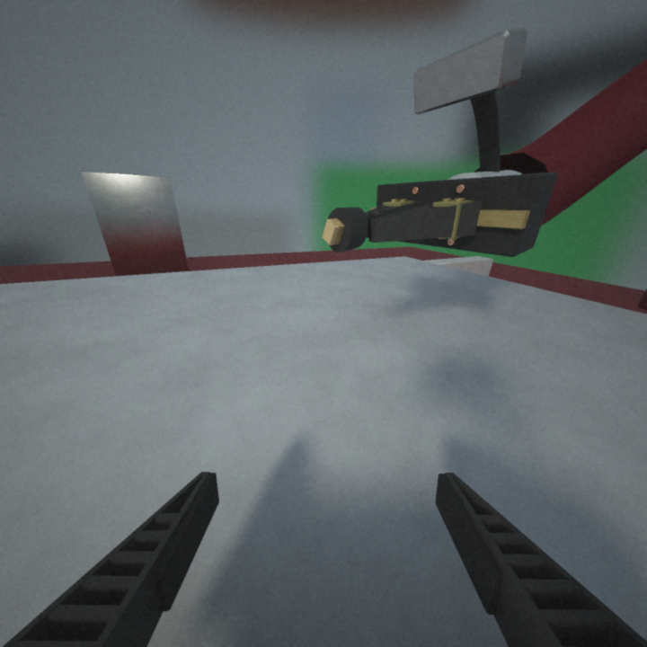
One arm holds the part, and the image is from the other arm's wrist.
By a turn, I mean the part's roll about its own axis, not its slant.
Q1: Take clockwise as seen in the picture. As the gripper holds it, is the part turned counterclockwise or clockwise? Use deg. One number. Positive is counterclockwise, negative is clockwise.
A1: -28
